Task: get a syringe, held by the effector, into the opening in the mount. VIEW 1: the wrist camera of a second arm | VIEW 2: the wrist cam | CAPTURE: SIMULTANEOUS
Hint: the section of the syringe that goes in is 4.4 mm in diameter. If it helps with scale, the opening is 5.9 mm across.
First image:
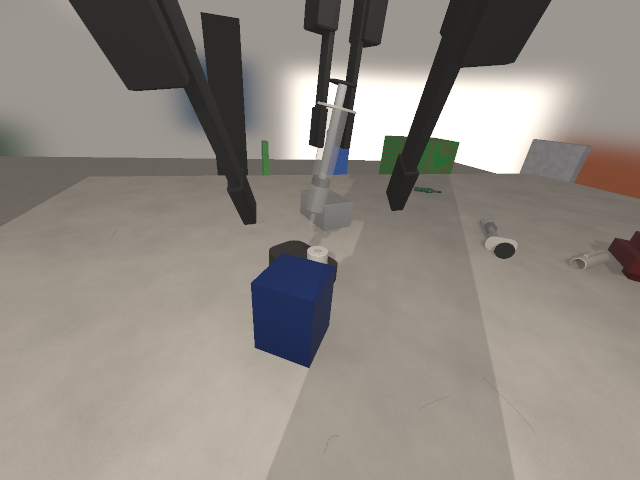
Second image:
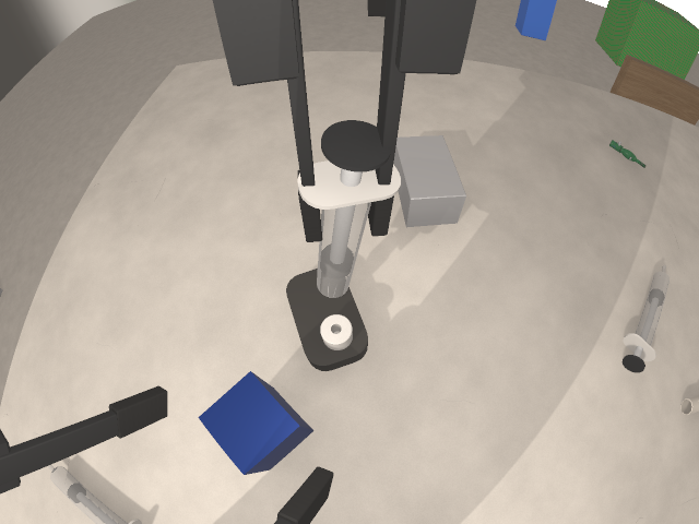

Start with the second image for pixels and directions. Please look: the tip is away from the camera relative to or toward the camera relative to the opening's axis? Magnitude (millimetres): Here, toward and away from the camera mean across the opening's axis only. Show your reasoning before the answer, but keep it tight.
The second image: tip at [330, 295], opening at [336, 328]
The first image: tip at [310, 226], opening at [317, 250]
Let g be the gap along the axis, d the offset away from the second image's camera, and s the offset to the right in the second image
s ≈ 1.1 mm
In the second image it looks 17.9 mm out along the axis: 0.33 g + 0.94 d - 0.01 s = 17.9
In the first image it looks 19.8 mm out along the axis: 0.87 g + 0.38 d + 0.3 s = 19.8
Solving: g = 16.6 mm, d = 13.2 mm
So: 13.2 mm away

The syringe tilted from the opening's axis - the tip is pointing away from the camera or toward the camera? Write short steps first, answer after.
Tip at [330, 295]
50 mm back along its center line: [338, 247]
If it were straight, that would be at [320, 242]
The difference has a component of 7.7 px toward the camera
At about 2.11 px/mm, that's 7.7 / 2.11 = 3.6 mm
Its back end leans asin(3.6 / 50) = 4° that way, so its tip points away from the camera
So: Away

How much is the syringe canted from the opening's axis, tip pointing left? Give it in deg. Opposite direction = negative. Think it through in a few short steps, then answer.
Tip at [330, 295]
50 mm back along its center line: [338, 247]
If it were straight, that would be at [320, 242]
The difference has a component of 17.1 px right
At about 2.52 px/mm, that's 17.1 / 2.52 = 6.8 mm
Its back end leans asin(6.8 / 50) = 8° that way, so its tip points left
So: +8

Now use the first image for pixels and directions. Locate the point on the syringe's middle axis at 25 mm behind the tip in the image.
[317, 198]

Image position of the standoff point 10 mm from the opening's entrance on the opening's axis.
[318, 239]

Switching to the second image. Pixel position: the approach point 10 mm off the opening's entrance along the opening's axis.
[334, 322]

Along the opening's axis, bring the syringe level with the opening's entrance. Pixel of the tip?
[333, 307]

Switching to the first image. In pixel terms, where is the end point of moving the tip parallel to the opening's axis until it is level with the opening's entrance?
[309, 243]

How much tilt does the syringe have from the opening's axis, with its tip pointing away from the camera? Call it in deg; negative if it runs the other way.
-1
